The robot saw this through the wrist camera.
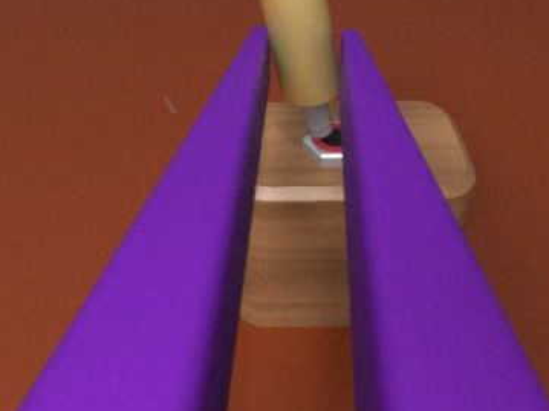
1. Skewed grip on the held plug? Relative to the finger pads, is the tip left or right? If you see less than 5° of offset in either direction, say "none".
Right

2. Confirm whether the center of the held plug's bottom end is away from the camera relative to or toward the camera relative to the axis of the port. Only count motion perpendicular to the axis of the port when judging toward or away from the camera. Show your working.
Tip at (320, 132), port at (334, 137)
Gap along the axis ≈ 2.0 mm
Pushed straight in, it lands at (319, 140)
Its miss has a component of 3.9 px toward the camera
Scale that way ≈ 3.18 px/mm
Offset = 3.9 / 3.18 = 1.2 mm
=> Toward

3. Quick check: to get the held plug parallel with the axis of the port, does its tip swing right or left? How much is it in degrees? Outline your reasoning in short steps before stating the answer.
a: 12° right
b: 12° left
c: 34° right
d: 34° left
Tip at (320, 132)
20 mm back along its center line: (303, 49)
If it were straight, that would be at (324, 49)
The difference has a component of 21.2 px left
At about 5.31 px/mm, that's 21.2 / 5.31 = 4.0 mm
Its rear end leans asin(4.0 / 20) = 12° that way, so its tip points right
=> b

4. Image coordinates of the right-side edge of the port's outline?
(349, 138)

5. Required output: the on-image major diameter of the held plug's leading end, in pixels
19

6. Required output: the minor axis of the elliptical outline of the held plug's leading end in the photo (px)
12

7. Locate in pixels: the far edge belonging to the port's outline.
(335, 128)

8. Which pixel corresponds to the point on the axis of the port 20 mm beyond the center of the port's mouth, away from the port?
(340, 55)
